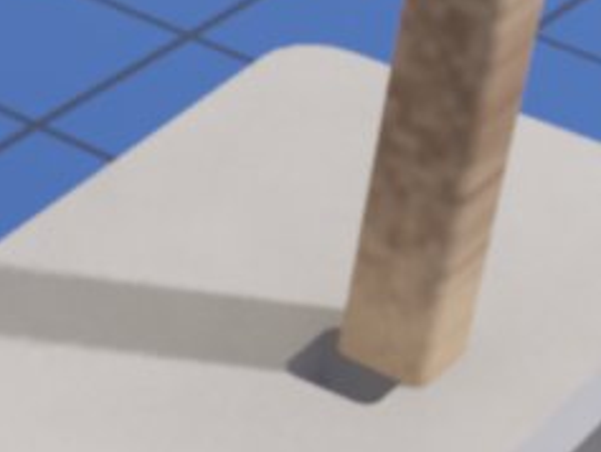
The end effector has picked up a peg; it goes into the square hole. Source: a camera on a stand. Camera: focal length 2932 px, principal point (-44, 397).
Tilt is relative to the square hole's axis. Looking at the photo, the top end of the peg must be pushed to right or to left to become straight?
left
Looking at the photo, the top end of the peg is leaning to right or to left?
right
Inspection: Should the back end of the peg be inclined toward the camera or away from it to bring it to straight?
The back end should be inclined 2° away from the camera.
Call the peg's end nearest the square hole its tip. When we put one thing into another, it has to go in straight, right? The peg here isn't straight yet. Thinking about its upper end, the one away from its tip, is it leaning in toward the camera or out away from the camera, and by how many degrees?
In toward the camera, 2 degrees.
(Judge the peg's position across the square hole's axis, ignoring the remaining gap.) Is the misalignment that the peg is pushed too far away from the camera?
Yes
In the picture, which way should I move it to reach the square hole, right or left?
left
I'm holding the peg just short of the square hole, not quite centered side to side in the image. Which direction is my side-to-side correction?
Leftward.
